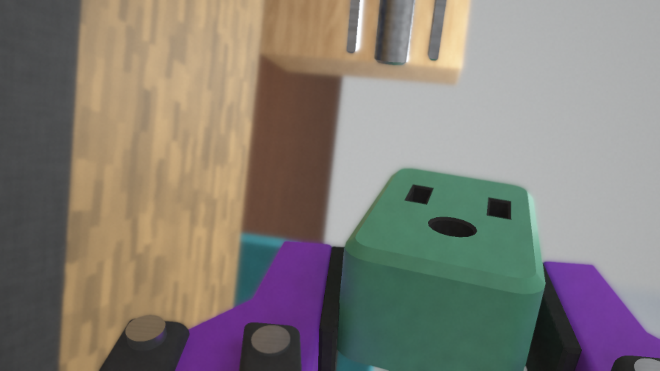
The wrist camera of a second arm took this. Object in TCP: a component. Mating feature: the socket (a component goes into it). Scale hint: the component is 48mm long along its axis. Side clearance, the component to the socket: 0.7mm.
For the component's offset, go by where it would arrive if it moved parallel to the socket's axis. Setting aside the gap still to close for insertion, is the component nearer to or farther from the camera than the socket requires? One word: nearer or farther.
farther

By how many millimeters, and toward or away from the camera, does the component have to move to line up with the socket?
4.0 mm toward the camera.

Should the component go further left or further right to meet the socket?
right
